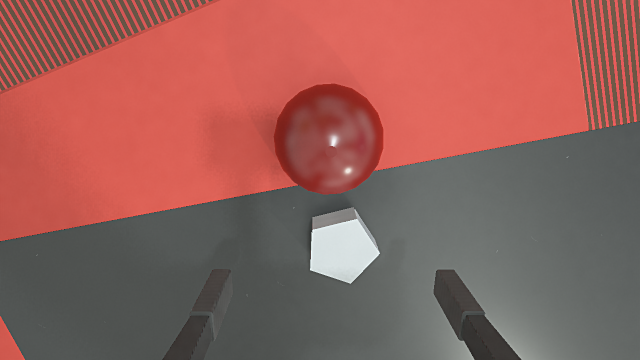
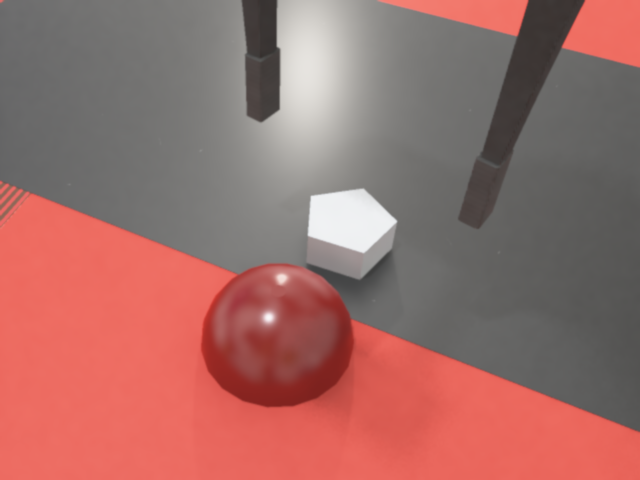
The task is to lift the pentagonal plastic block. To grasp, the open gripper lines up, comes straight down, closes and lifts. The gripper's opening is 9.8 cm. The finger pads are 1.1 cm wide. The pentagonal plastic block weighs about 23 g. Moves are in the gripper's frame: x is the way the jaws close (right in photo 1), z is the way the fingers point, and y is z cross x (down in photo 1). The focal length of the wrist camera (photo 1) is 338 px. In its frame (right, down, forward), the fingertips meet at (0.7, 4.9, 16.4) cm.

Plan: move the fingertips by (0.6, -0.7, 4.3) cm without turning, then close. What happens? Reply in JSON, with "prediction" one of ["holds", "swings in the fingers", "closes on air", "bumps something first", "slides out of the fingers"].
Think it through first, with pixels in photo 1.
Open fingertips: (258, 230) and (421, 230)
Their height above the table: 2.3 cm
Way in: clear.
Between the pads: nothing. They close 0.3 cm short of it.
Answer: {"prediction": "closes on air"}

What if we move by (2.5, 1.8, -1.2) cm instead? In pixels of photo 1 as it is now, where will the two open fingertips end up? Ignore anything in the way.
(282, 330) and (491, 329)

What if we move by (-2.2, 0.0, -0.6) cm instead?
(182, 289) and (392, 289)
